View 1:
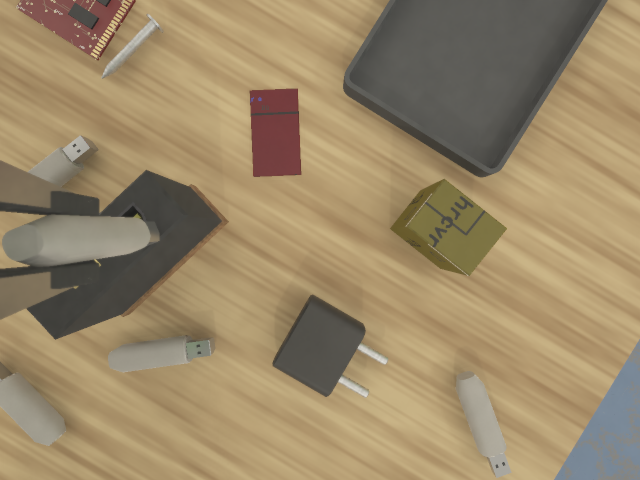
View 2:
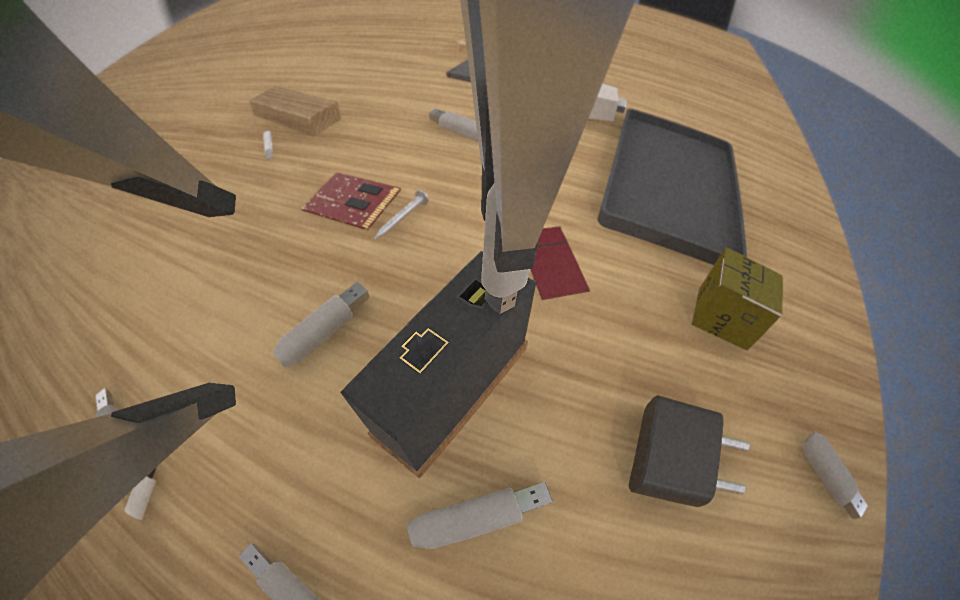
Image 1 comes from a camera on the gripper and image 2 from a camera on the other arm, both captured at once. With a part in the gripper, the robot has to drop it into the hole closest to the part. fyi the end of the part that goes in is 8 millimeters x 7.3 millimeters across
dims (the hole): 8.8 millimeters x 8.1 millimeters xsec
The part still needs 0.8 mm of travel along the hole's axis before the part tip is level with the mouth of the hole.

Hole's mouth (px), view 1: (131, 221)
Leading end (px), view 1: (148, 234)
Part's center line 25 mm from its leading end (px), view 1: (105, 237)
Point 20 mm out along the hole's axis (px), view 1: (93, 217)
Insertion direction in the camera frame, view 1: [0.01, 0.00, 1.00]
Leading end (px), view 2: (501, 302)
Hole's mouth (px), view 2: (477, 294)
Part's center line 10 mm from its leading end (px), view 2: (503, 284)
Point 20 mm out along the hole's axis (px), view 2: (477, 253)
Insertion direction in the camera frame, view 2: [-0.01, 0.58, 0.82]
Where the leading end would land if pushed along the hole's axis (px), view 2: (500, 303)
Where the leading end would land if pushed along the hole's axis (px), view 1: (150, 234)
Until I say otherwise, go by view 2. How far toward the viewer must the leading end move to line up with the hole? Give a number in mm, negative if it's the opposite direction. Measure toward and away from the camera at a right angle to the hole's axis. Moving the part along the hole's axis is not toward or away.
-3.4
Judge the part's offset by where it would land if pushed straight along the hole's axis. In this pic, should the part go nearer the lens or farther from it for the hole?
Farther
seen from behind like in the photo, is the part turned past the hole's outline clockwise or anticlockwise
clockwise
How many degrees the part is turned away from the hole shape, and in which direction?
20.9° clockwise
